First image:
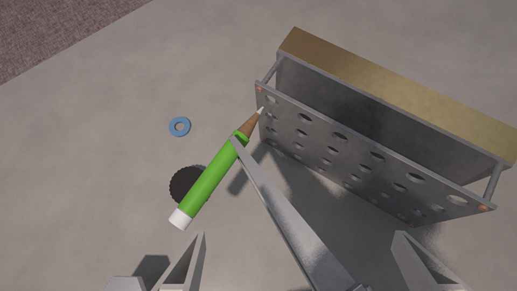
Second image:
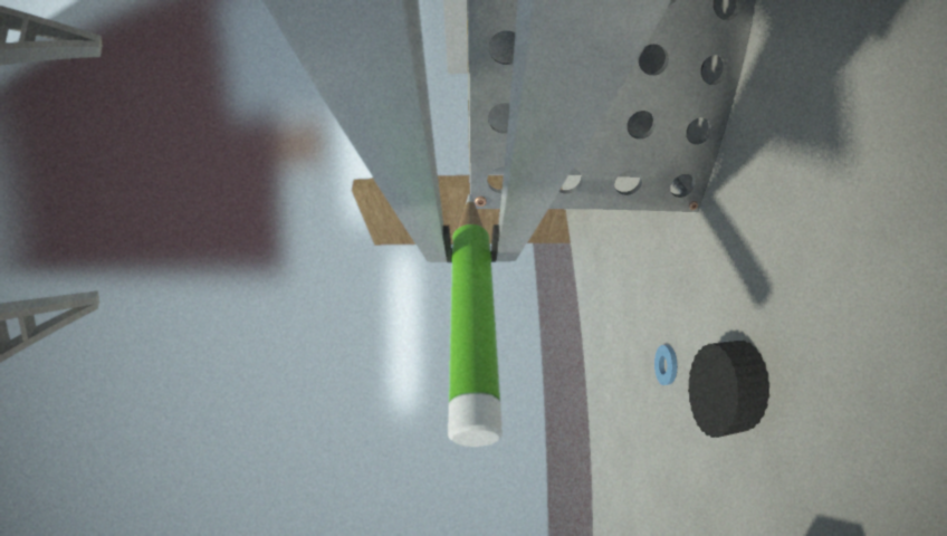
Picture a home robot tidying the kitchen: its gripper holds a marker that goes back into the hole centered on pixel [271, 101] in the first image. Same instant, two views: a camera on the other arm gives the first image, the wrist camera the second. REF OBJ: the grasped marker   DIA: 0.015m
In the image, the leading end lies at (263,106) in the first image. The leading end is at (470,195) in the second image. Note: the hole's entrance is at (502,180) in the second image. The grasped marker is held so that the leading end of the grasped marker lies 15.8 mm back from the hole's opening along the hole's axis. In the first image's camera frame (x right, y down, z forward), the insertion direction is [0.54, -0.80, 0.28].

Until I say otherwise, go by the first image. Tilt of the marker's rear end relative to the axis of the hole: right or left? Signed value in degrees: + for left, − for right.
1
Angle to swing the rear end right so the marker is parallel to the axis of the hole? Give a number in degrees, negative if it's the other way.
1
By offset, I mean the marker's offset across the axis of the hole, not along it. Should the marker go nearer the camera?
No
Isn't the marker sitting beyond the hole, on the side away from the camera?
No
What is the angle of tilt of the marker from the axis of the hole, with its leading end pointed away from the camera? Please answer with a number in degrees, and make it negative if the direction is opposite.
-1
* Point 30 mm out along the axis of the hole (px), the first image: (253,127)
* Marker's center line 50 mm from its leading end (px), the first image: (227,155)
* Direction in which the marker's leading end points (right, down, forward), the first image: [0.56, -0.79, 0.26]
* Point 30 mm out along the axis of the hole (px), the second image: (507,215)
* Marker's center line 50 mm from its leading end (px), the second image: (471,272)
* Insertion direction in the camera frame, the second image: [0.00, -0.68, 0.73]
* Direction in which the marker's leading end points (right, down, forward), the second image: [-0.01, -0.70, 0.71]
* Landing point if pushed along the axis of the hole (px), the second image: (470,178)
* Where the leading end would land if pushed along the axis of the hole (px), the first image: (273,92)
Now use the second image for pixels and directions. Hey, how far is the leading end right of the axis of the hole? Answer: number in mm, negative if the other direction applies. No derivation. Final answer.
-16
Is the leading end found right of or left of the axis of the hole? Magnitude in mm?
Left, 16 mm
